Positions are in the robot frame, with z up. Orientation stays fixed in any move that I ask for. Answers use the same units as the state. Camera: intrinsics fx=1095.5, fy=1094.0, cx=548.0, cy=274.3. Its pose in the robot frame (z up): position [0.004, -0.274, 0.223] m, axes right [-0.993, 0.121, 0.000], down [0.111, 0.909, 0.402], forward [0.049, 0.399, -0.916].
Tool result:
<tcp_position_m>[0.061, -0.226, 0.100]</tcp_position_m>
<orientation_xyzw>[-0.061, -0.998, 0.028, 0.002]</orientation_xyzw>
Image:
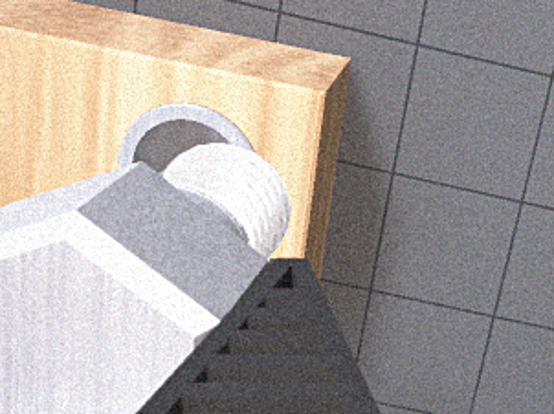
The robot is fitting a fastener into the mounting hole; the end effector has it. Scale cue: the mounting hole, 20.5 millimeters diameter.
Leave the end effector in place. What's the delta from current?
[0.000, 0.000, 0.000]
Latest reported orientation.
[-0.061, -0.998, 0.028, 0.002]
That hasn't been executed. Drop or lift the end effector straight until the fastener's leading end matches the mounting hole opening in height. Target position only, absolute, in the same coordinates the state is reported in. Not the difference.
[0.061, -0.226, 0.062]
